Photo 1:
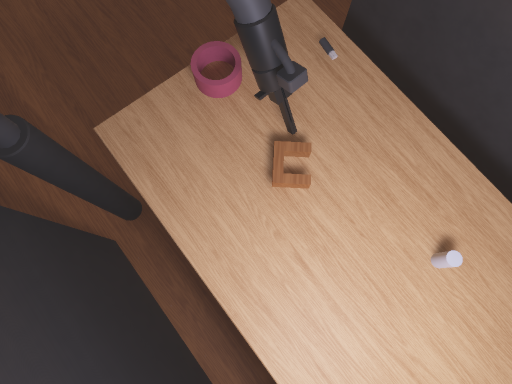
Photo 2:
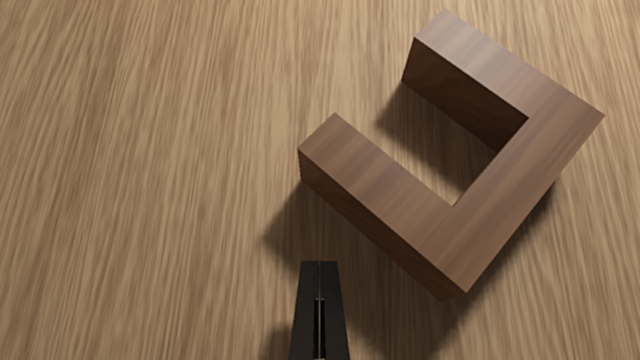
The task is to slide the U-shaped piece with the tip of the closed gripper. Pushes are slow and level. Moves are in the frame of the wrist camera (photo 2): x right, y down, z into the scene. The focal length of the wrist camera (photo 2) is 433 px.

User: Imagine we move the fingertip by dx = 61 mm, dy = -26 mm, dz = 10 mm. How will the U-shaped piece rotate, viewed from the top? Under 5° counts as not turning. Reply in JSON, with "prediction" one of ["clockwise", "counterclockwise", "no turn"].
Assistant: {"prediction": "counterclockwise"}

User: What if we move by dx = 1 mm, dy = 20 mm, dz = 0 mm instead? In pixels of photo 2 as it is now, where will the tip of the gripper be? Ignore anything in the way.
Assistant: [322, 344]
